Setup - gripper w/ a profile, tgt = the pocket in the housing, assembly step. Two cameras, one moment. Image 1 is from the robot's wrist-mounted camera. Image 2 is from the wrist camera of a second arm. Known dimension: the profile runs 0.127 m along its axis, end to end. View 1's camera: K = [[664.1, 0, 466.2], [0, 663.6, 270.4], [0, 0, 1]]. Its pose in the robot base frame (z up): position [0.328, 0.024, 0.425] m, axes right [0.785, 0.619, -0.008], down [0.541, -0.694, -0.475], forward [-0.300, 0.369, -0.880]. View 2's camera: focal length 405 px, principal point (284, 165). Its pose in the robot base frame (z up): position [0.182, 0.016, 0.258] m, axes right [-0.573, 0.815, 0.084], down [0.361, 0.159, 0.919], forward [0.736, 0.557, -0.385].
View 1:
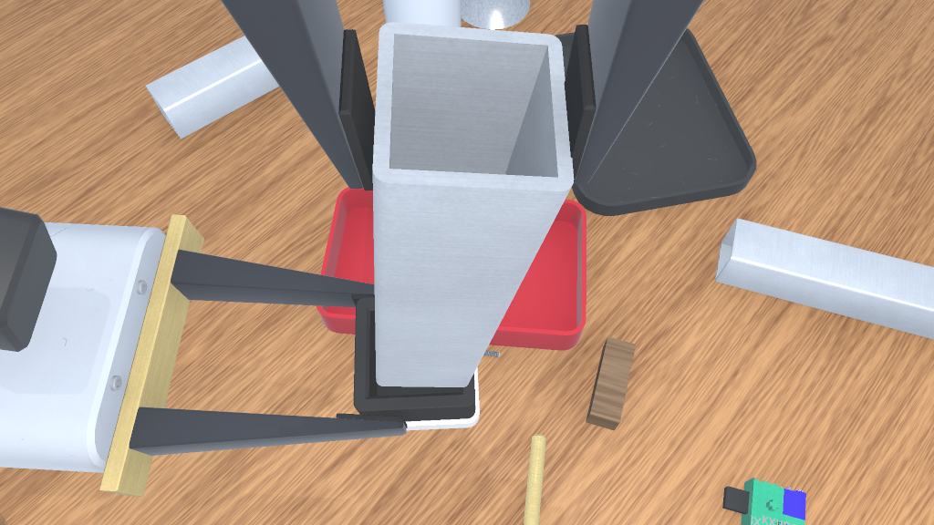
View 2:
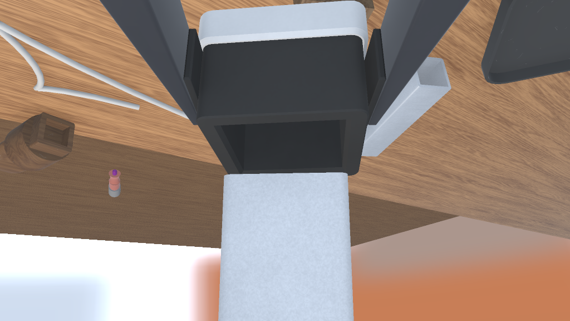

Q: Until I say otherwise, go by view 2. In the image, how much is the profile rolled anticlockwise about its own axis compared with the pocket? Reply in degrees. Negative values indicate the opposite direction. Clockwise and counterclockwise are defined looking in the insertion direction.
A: -2
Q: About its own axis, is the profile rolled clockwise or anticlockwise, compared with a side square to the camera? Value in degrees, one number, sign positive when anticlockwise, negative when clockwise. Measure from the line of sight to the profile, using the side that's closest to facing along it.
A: 3
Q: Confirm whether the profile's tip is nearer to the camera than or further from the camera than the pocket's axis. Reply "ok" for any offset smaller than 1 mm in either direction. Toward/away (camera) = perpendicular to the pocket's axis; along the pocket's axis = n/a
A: further
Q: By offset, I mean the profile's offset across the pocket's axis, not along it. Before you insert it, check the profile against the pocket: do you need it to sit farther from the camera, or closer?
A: Closer
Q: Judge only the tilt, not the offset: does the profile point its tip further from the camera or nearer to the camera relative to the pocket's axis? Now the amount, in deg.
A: nearer, 8°
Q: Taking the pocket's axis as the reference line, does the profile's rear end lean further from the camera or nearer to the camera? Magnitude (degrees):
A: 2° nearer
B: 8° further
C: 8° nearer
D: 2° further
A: B
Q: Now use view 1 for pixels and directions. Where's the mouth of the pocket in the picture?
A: (413, 349)
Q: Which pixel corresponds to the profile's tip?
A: (423, 342)
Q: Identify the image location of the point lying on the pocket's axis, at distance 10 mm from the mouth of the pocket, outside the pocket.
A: (411, 340)
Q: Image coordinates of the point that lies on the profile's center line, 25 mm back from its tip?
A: (428, 317)
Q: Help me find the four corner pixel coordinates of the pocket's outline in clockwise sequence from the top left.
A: (369, 309), (456, 305), (459, 391), (368, 395)
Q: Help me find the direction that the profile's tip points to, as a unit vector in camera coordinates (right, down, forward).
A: [-0.12, 0.39, 0.91]
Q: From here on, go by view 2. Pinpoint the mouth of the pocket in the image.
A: (287, 151)
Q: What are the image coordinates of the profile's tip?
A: (288, 186)
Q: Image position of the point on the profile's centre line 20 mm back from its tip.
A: (288, 262)
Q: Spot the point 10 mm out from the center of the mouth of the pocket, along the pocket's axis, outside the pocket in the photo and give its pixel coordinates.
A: (287, 186)
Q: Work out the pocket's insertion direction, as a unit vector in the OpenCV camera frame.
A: [0.00, -0.92, 0.39]
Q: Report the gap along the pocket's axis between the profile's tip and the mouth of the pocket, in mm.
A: 9 mm
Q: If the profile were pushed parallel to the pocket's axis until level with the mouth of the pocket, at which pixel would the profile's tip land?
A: (288, 157)
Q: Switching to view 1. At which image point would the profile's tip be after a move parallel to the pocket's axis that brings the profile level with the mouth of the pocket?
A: (425, 349)
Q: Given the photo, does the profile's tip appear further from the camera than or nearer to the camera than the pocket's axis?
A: nearer
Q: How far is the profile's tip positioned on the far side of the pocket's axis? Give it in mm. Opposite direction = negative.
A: -1
